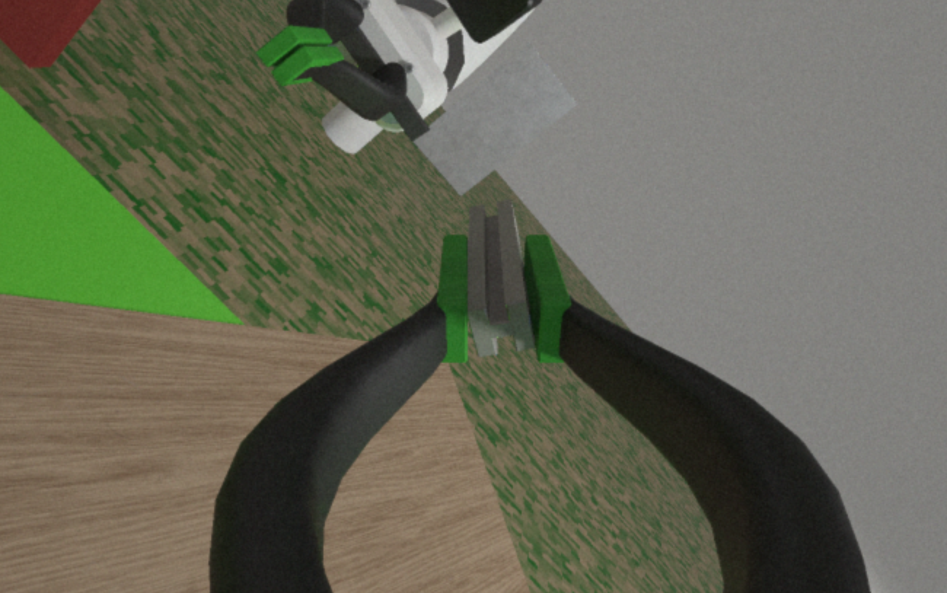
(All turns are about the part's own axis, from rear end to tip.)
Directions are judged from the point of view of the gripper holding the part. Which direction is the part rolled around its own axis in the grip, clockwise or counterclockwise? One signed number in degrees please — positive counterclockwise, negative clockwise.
13
